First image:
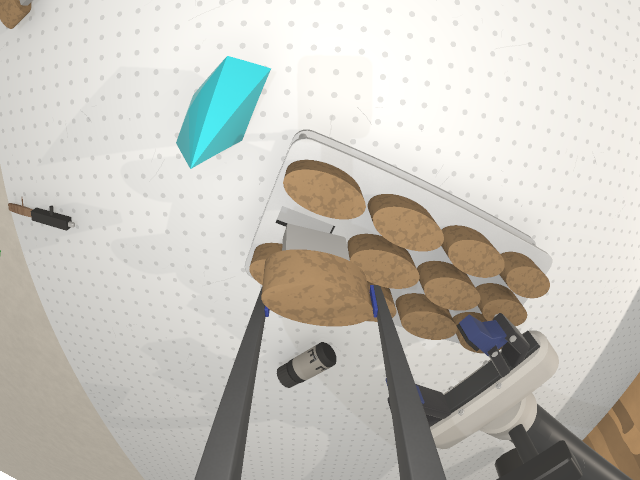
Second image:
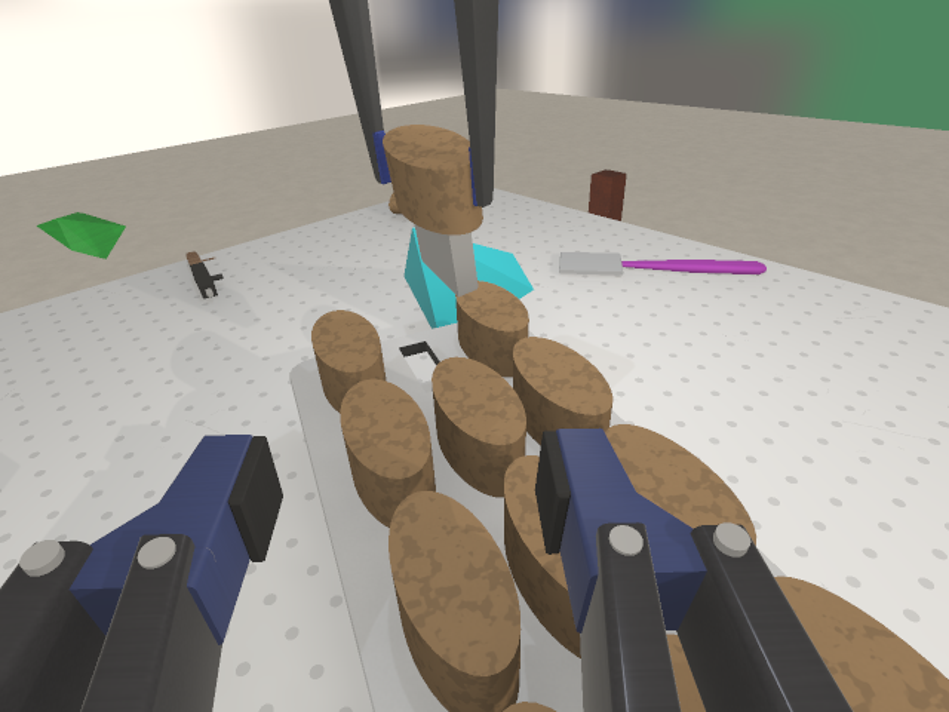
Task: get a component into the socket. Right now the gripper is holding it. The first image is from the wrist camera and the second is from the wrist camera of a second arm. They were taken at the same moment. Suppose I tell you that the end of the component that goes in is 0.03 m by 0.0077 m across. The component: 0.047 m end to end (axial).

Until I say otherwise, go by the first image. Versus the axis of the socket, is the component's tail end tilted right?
yes

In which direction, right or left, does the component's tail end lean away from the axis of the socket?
right

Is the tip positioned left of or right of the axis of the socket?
right

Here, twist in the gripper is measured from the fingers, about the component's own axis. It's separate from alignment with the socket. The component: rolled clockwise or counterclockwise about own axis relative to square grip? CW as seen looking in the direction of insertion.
clockwise

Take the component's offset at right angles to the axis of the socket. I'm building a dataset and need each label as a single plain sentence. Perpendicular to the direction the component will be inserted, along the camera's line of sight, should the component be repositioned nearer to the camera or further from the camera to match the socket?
It should be repositioned further from the camera.

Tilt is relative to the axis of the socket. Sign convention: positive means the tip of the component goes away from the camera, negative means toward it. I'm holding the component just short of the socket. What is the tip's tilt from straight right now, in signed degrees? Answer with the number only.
-9

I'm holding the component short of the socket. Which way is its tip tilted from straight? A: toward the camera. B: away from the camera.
A
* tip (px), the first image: (314, 236)
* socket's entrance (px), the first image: (305, 224)
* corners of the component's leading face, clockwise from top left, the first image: (288, 223), (343, 236), (338, 247), (284, 235)
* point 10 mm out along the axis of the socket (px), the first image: (304, 231)
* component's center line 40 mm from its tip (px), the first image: (318, 294)
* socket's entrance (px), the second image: (425, 365)
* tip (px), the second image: (449, 275)
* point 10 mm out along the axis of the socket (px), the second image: (423, 343)
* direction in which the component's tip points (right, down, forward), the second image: [0.12, 0.75, 0.65]
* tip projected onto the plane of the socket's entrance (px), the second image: (454, 358)
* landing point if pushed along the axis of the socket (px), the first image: (314, 208)

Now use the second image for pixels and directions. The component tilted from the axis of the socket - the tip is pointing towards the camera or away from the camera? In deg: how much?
away, 8°
